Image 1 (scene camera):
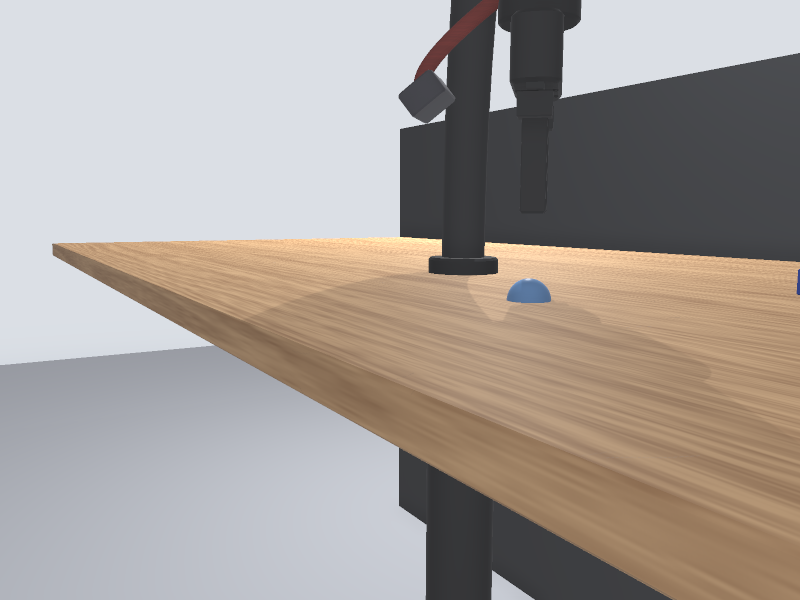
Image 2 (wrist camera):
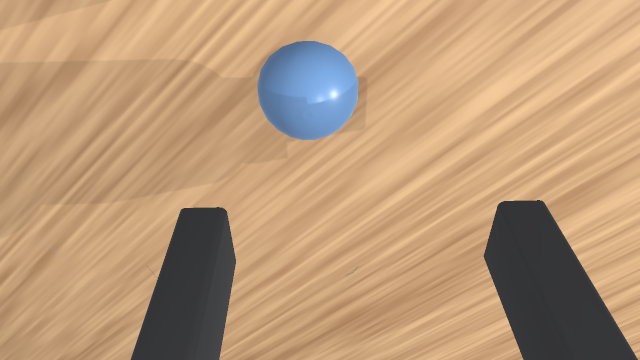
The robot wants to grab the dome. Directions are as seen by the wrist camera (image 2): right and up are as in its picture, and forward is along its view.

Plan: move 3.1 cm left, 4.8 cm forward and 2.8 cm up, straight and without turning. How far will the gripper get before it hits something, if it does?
All the way
